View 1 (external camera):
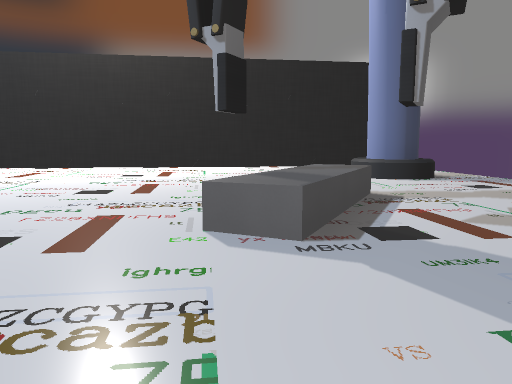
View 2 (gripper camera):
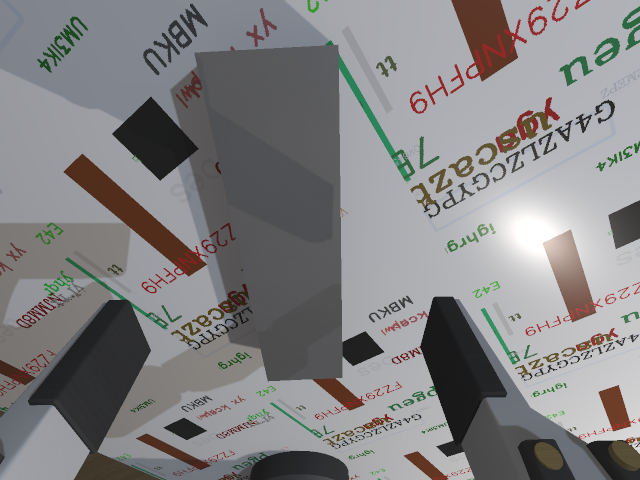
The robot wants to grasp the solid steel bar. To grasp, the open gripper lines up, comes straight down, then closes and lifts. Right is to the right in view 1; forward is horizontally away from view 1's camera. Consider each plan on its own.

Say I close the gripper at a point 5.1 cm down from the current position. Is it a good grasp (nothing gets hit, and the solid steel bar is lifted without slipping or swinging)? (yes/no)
yes

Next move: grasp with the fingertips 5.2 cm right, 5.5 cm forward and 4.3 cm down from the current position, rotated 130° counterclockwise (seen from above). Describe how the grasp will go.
It slips out as the fingers close.

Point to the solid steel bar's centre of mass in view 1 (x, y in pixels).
(310, 188)
